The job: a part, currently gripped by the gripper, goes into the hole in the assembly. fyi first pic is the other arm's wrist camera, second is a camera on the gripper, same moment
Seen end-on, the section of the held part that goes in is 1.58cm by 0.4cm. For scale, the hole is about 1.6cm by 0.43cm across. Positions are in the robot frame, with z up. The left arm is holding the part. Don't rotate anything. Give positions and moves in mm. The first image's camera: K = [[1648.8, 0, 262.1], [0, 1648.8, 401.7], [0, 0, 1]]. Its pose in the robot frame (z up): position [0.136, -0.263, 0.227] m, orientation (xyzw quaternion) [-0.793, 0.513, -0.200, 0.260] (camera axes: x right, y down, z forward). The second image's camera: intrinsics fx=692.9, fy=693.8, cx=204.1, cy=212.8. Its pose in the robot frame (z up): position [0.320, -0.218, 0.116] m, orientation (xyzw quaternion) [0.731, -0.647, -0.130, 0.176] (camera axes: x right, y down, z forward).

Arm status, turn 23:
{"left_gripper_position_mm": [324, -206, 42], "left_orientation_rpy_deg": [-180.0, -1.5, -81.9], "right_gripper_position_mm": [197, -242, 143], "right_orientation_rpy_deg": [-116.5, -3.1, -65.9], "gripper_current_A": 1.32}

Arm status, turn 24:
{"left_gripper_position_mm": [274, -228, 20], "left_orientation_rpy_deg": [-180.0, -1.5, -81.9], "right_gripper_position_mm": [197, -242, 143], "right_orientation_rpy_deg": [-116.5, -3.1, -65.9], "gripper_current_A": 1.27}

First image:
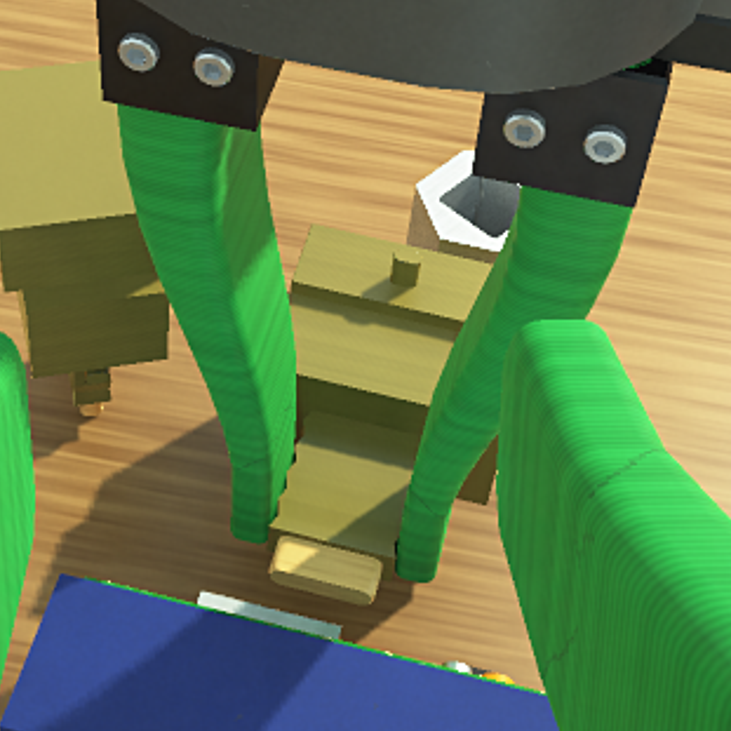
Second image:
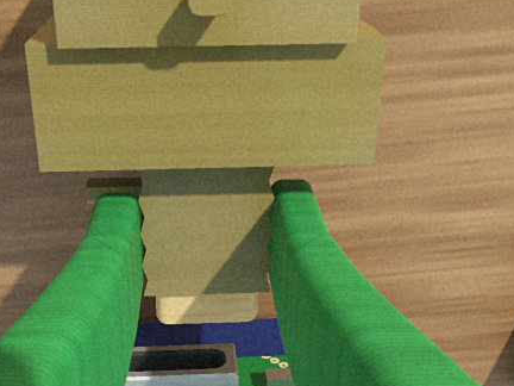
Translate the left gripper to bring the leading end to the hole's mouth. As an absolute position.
[265, -224, 20]
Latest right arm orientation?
[-116.5, -3.1, -65.9]
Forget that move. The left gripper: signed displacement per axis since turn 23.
[-50, -22, -22]
